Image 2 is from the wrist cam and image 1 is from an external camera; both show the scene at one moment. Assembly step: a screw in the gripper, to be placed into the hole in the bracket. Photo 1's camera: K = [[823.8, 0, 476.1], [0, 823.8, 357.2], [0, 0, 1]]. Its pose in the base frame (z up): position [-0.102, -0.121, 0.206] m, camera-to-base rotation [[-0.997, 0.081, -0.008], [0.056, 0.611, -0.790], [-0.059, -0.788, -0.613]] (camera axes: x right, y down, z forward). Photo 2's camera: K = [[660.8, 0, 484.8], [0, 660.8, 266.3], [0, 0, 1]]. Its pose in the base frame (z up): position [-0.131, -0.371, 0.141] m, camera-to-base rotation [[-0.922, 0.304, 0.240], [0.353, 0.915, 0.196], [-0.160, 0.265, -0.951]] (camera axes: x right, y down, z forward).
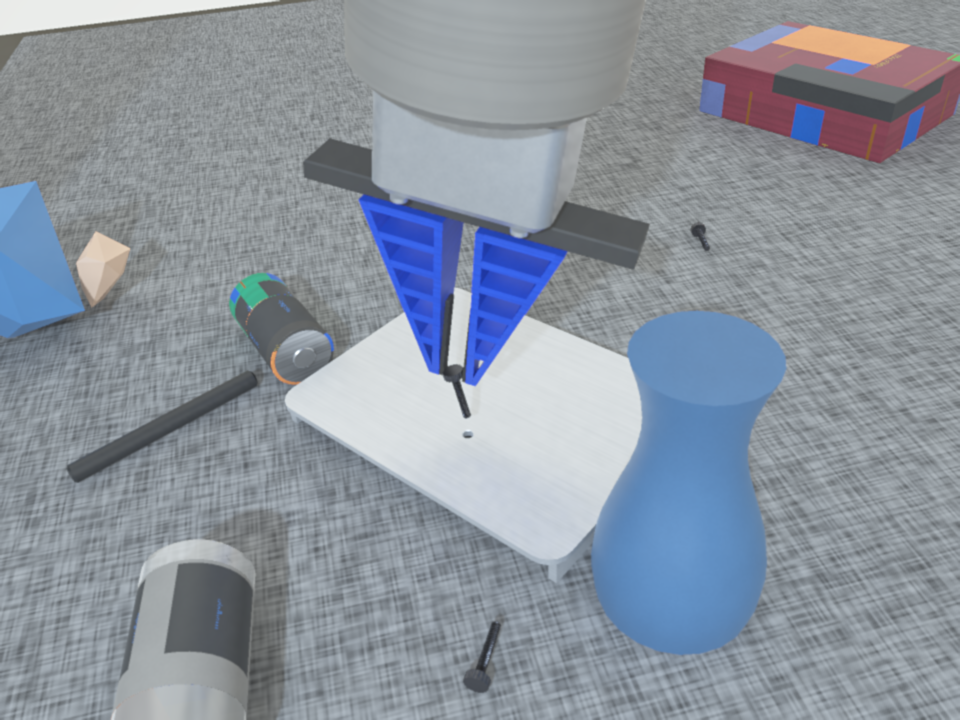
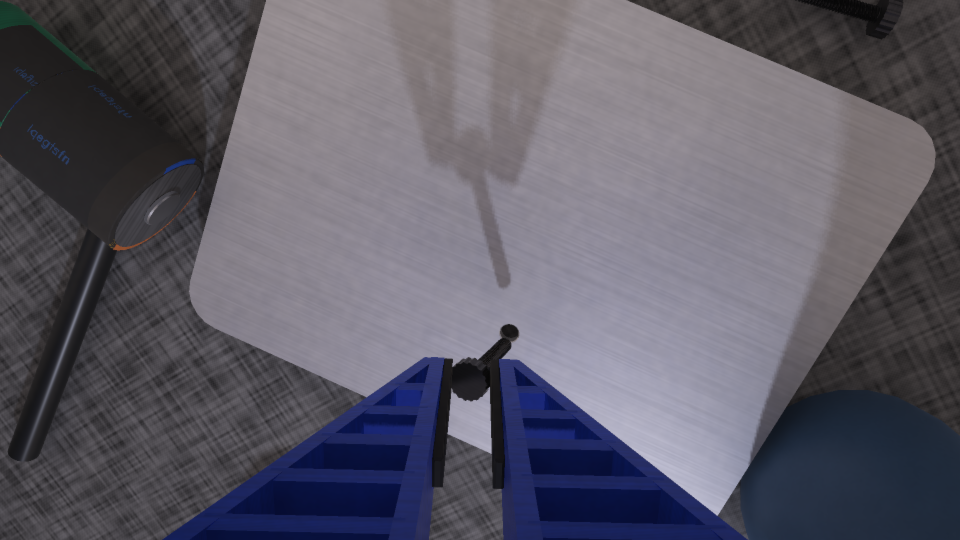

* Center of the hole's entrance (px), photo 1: (467, 434)

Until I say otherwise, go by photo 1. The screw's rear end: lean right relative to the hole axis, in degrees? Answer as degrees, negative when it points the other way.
-10.6

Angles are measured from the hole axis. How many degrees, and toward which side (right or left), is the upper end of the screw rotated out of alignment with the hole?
10.6° to the left
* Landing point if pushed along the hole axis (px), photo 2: (509, 330)

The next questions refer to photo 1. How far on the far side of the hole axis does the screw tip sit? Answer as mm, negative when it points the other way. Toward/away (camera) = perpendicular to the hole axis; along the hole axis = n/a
0.5
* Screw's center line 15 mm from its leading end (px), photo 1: (455, 380)

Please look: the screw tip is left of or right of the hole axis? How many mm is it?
Right, 0.3 mm
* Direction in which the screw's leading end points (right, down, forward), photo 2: [0.36, -0.23, 0.90]
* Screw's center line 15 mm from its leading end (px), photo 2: (476, 372)
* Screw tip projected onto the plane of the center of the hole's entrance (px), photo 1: (468, 433)
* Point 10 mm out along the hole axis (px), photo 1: (465, 412)
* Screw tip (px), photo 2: (504, 344)
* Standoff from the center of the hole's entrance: 7.8 mm
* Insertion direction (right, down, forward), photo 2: [0.16, -0.26, 0.95]

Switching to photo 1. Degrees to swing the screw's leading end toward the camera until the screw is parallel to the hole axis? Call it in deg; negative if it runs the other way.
-5.8
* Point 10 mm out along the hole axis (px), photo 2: (502, 351)
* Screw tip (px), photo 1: (467, 416)
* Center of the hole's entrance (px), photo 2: (509, 333)
